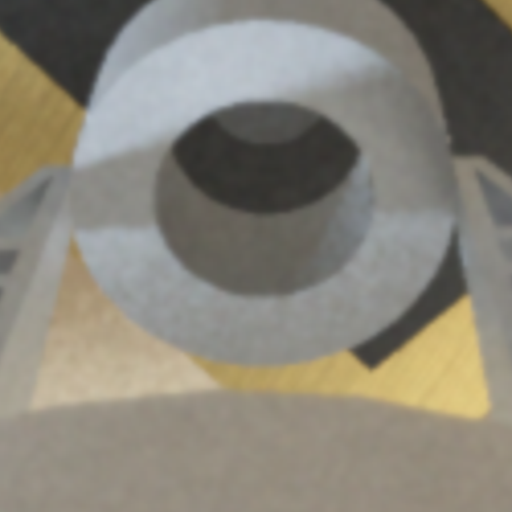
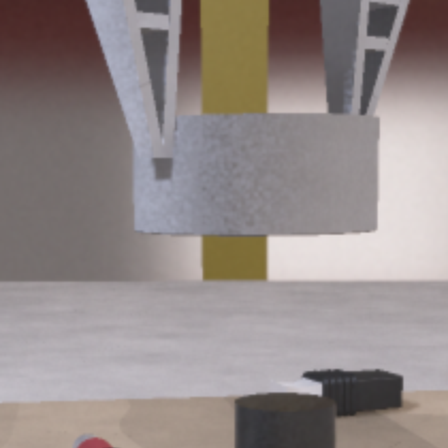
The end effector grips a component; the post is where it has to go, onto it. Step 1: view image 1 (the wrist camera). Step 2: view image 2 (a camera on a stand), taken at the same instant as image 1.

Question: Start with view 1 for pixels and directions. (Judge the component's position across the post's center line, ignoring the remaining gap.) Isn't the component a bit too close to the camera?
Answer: Yes

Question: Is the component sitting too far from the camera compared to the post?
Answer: No

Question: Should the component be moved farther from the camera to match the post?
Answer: Yes
